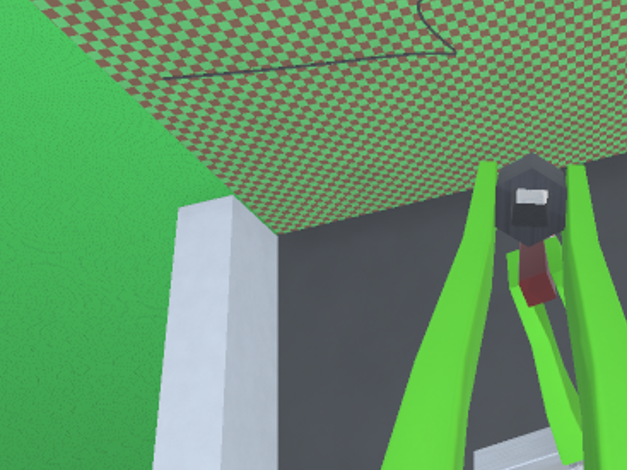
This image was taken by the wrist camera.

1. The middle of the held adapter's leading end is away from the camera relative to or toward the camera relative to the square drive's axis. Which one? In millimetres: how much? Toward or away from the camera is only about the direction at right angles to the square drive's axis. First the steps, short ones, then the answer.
Leading end at (530, 187), square drive at (537, 290)
Gap along the axis ≈ 0.5 mm
Pushed straight on, it lands at (530, 186)
Its miss has a component of 103.4 px toward the camera
Scale that way ≈ 3.09 px/mm
Offset = 103.4 / 3.09 = 33.5 mm
Answer: toward, 33.5 mm

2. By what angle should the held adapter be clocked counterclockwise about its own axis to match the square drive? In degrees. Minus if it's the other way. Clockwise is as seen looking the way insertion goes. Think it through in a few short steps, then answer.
Across its leading end, its midline runs from (499, 185) to (562, 188)
Matched to the square drive, that would run from (501, 198) to (560, 176)
So it's rolled about 24° clockwise
Answer: 24

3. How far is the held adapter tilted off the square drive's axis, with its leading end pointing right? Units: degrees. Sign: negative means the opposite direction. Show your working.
Leading end at (530, 187)
20 mm back along its center line: (530, 205)
If it were straight, that would be at (531, 207)
The difference has a component of 0.8 px left
At about 3.82 px/mm, that's 0.8 / 3.82 = 0.2 mm
Its tail end leans asin(0.2 / 20) = 1° that way, so its leading end points right
Answer: 1

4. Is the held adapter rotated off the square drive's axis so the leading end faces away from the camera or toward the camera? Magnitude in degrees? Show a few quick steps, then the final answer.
If it were straight, the held adapter would be seen about 16° from end-on
It's seen about 14° from end-on
Its tail end leans 16 - 14 = 2° toward the camera, so its leading end points away from the camera
Answer: away, 2°
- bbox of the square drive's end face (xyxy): [517, 271, 556, 308]
